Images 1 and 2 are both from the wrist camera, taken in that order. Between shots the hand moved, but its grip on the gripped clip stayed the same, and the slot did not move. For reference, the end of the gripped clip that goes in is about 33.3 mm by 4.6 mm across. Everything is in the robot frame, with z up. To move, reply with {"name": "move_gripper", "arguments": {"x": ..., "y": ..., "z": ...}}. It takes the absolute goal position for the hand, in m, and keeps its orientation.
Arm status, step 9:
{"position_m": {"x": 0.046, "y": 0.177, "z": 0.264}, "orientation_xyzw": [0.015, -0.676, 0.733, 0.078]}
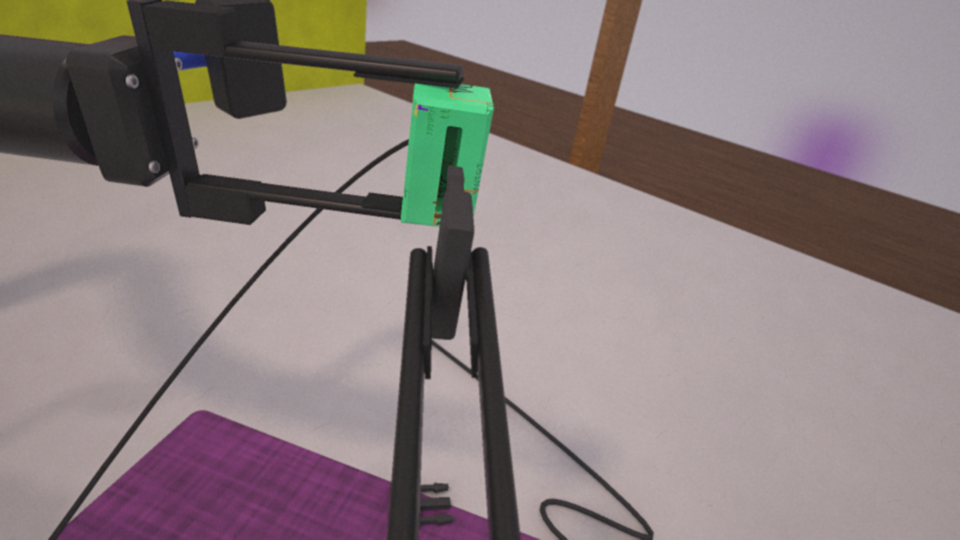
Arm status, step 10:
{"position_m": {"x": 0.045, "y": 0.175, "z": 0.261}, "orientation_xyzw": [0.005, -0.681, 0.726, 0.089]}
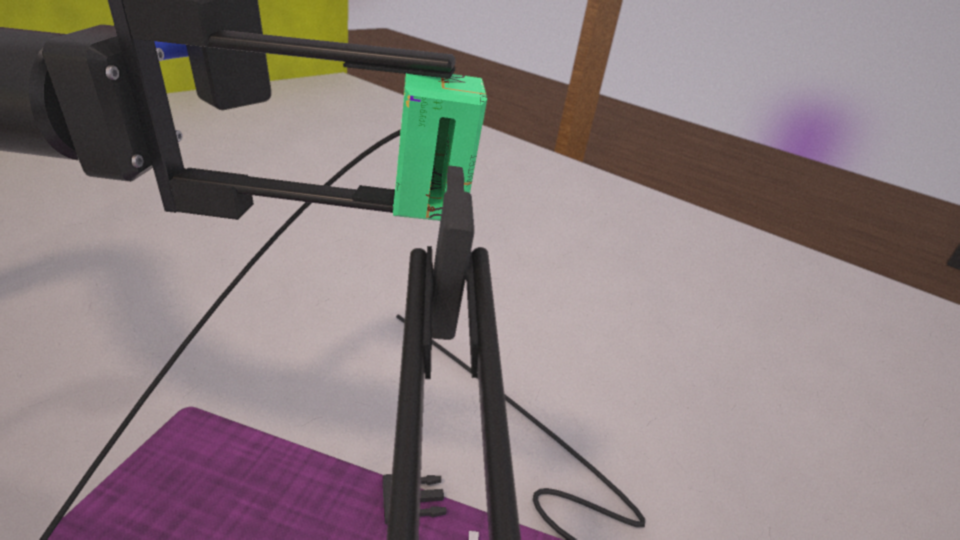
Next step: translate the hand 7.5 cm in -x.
{"name": "move_gripper", "arguments": {"x": -0.030, "y": 0.175, "z": 0.261}}
